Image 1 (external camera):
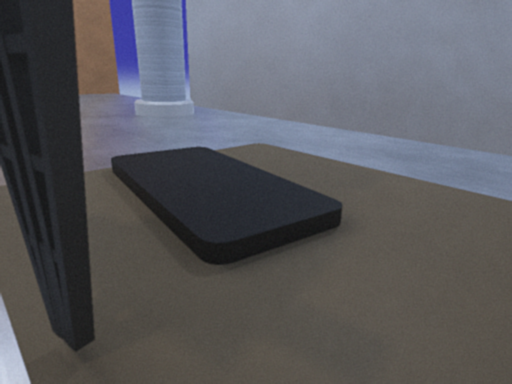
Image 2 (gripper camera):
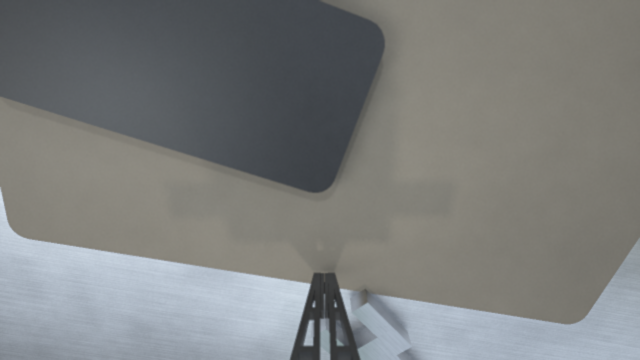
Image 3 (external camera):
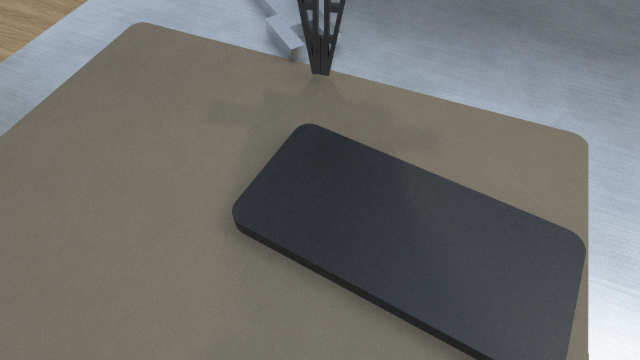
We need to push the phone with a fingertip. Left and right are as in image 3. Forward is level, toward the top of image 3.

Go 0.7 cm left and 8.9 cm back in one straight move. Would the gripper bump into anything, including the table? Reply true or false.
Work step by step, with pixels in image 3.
Path of the gripper's tip: (321, 72) to (307, 189)
Height above the table: 0.5 cm to 0.5 cm
After 4.8 cm, a finger hits the phone at (312, 124).
Answer: true
